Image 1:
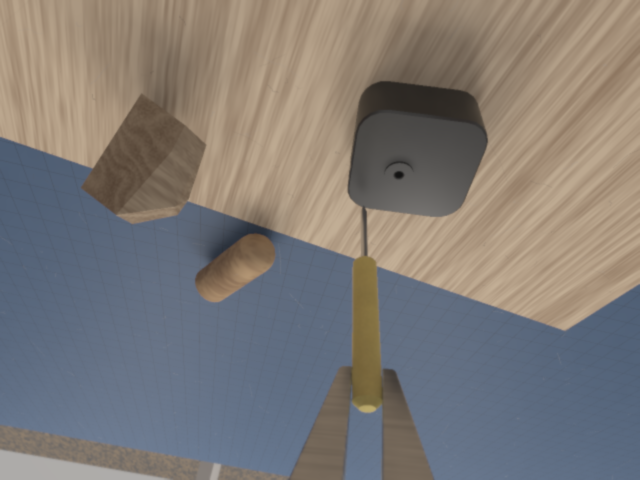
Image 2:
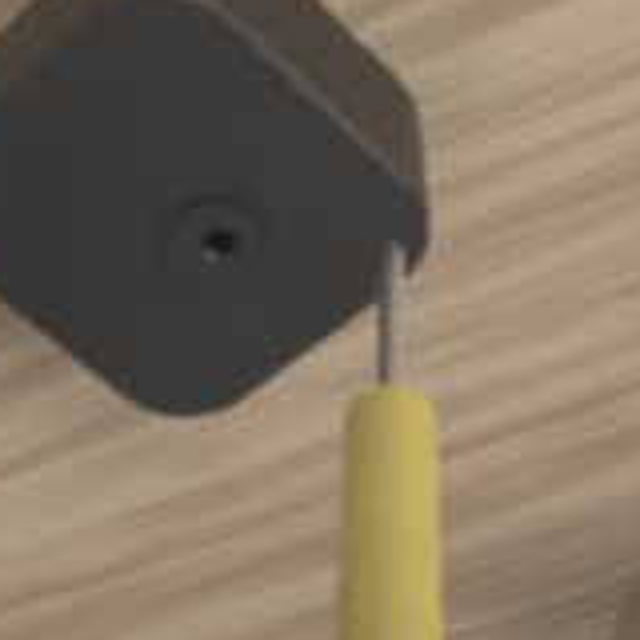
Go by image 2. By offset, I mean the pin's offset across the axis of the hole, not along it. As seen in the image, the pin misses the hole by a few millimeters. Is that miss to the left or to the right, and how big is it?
To the right, 19.9 mm
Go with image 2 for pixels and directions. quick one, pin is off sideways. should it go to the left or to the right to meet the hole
to the left
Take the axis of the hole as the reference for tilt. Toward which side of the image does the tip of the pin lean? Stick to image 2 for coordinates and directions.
Right
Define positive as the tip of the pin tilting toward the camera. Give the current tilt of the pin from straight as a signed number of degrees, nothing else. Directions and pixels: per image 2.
-2
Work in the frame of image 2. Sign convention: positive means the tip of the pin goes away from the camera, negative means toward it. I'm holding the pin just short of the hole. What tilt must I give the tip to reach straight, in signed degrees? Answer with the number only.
-2
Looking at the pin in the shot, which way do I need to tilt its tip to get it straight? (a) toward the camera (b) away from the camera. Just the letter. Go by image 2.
a
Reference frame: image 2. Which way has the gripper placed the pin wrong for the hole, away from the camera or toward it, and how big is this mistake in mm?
Toward the camera, 2.7 mm.
